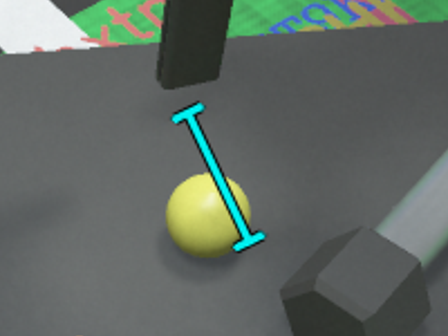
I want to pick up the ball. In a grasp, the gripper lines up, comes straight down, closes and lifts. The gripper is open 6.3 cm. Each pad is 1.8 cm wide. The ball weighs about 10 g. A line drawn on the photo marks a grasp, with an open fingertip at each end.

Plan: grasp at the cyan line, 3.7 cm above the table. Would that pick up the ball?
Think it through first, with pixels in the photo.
Open fingertips: (188, 112) and (249, 241)
Way in: clear.
Between the pads: nothing. They close 0.5 cm short of it.
Answer: No.
